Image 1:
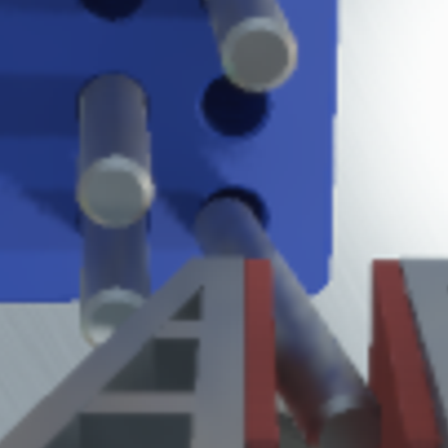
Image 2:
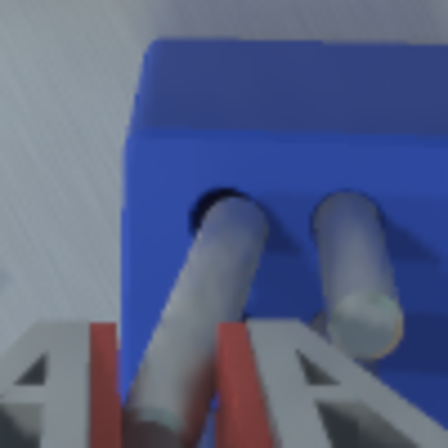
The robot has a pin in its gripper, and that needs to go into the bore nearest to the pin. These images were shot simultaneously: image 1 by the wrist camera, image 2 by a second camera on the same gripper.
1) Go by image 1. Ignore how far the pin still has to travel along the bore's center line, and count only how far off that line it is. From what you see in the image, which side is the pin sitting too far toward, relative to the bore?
The left
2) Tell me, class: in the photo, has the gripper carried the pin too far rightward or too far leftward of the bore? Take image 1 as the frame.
It has carried it too far leftward.
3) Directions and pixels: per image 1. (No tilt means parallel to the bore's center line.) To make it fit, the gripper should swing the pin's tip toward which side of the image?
Right
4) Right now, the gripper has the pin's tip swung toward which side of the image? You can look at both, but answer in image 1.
Left
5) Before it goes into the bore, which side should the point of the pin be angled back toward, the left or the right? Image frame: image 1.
It should be angled back toward the right.
